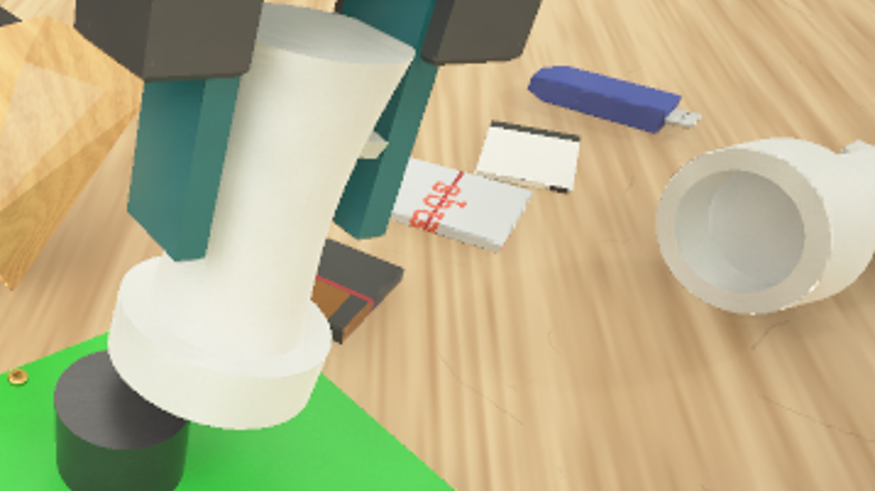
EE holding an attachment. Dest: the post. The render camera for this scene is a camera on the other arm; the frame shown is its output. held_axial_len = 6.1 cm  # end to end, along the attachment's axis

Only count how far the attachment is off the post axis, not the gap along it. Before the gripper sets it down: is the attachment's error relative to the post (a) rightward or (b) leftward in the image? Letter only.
a
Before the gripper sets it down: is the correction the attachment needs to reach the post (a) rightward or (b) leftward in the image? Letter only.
b
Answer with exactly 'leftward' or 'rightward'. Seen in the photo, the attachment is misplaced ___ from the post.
rightward
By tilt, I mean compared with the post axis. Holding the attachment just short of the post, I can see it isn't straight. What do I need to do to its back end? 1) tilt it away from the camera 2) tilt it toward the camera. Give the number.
2
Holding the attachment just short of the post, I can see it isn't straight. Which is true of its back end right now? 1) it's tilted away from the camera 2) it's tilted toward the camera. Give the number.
1
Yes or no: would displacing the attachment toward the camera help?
Yes
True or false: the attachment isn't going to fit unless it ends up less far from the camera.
True
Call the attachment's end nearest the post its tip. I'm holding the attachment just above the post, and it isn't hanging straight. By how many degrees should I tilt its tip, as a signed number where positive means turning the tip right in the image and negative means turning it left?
9°
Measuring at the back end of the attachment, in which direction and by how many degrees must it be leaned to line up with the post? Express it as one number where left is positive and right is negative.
+9°
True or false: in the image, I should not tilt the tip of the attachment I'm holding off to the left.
True
